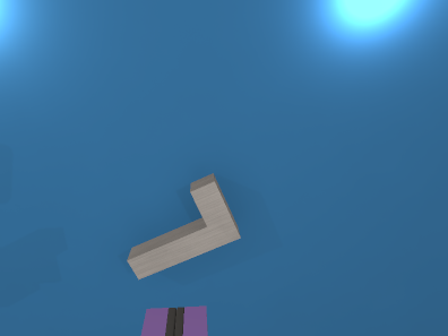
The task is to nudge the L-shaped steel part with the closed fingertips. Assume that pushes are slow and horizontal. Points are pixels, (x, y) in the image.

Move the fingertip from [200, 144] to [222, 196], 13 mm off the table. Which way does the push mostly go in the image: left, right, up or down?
down

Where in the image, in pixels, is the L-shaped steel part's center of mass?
[190, 232]

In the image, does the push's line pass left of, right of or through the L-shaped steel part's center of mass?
Right of it

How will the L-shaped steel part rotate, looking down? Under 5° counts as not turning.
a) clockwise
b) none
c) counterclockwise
a
